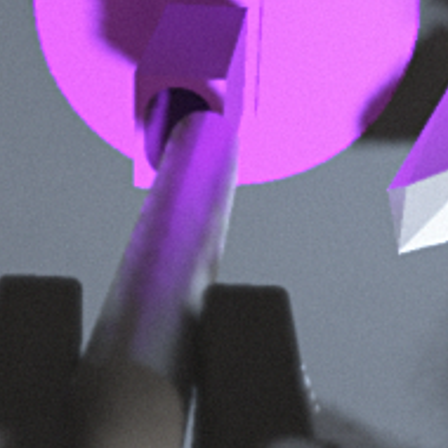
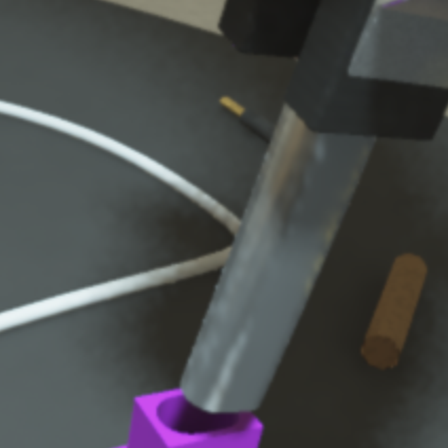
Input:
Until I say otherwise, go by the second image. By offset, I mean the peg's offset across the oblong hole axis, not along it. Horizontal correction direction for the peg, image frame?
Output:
left

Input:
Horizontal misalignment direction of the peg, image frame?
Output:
right

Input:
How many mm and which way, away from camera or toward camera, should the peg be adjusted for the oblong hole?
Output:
4 mm away from the camera.

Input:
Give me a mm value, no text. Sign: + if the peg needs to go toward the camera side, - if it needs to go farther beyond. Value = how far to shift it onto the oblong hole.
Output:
-4

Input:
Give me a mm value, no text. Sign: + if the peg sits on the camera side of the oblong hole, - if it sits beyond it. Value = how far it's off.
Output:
4

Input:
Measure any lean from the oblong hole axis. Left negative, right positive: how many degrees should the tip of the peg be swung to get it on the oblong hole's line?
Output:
8.4°

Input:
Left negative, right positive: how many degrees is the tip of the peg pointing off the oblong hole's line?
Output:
-8.4°

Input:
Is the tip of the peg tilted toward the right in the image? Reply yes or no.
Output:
no

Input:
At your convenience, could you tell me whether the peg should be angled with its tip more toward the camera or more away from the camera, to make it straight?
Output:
Away

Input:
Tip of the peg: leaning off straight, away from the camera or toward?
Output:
Toward

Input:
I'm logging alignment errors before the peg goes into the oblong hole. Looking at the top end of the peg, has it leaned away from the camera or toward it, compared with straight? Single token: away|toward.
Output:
away
